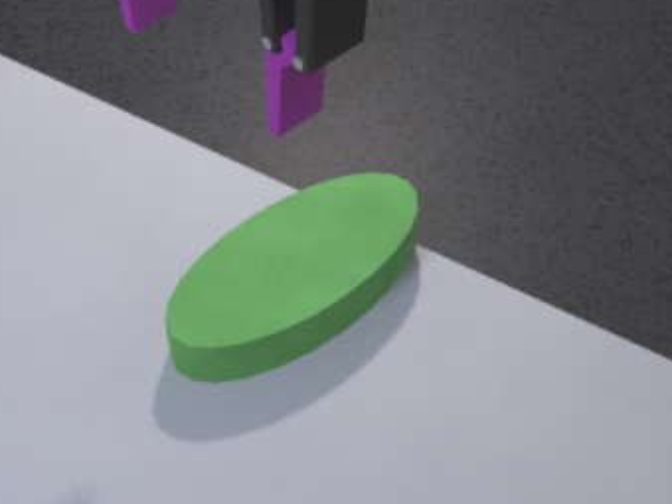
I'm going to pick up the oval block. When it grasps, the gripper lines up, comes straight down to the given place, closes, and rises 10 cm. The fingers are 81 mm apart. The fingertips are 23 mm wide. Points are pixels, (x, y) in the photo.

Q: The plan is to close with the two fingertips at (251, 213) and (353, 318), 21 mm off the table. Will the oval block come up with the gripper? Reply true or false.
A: true
